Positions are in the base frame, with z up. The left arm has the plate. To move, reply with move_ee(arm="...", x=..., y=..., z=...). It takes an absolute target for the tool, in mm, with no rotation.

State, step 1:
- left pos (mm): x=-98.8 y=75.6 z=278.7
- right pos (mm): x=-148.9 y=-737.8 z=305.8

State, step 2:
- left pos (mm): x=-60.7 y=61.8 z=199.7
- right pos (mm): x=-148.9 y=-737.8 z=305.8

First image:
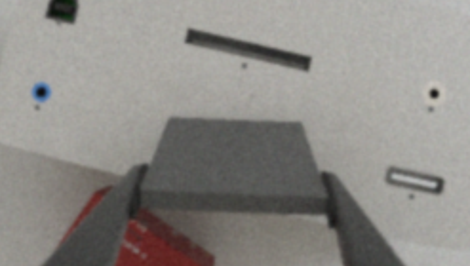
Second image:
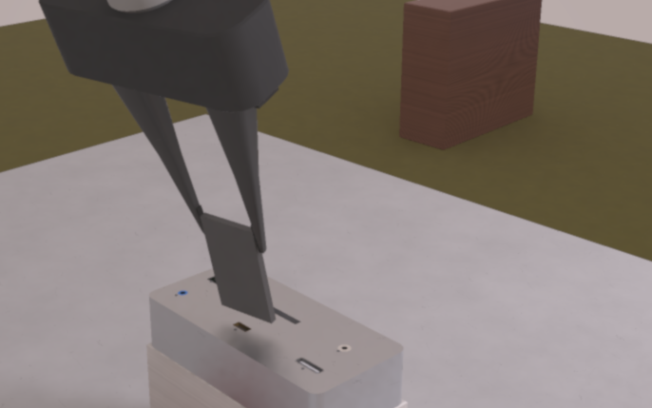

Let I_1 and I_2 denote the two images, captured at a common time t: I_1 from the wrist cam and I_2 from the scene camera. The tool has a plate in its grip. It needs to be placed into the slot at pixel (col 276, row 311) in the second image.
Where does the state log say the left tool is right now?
x=-60.7 y=61.8 z=199.7

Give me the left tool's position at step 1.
x=-98.8 y=75.6 z=278.7

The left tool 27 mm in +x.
move_ee(arm="left", x=-33.7, y=61.8, z=199.7)
